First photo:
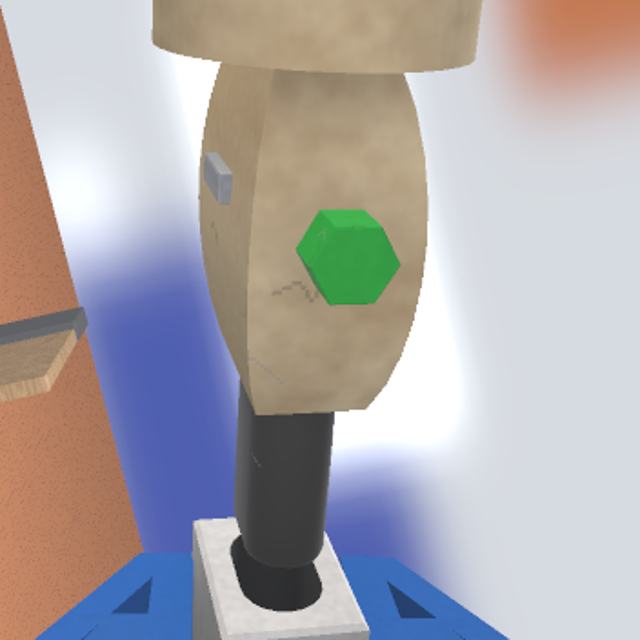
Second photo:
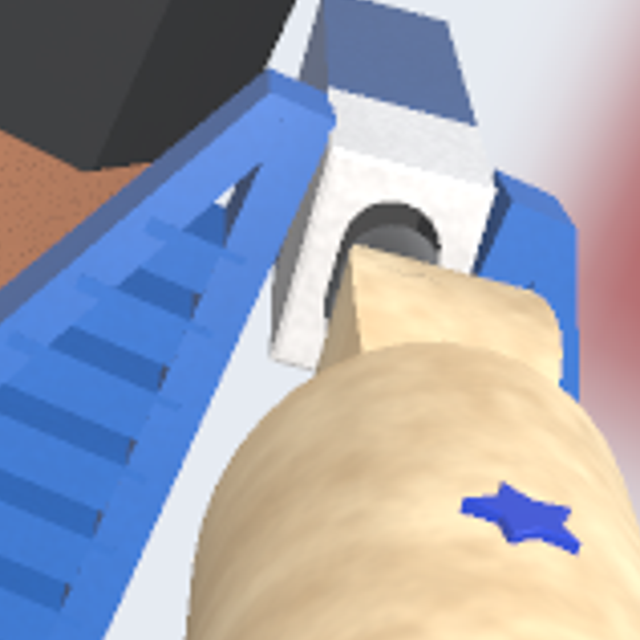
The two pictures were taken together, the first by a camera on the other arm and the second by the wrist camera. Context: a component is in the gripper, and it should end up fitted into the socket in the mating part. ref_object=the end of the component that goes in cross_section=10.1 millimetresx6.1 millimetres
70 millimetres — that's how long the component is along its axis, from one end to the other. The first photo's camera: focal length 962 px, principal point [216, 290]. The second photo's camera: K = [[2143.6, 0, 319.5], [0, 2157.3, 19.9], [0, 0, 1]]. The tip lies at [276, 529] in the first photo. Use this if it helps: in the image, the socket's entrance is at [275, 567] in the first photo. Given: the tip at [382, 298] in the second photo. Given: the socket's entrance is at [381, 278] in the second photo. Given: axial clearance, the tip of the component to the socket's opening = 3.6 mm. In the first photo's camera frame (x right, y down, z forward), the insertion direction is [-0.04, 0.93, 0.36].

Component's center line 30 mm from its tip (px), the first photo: [302, 149]
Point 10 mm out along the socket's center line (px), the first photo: [282, 458]
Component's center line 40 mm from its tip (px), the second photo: [416, 614]
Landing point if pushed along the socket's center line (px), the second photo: [380, 278]
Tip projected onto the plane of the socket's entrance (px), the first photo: [274, 568]
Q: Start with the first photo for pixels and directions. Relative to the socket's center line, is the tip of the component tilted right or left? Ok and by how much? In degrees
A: 0 degrees
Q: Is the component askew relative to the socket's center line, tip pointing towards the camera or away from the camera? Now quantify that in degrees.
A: 0 degrees
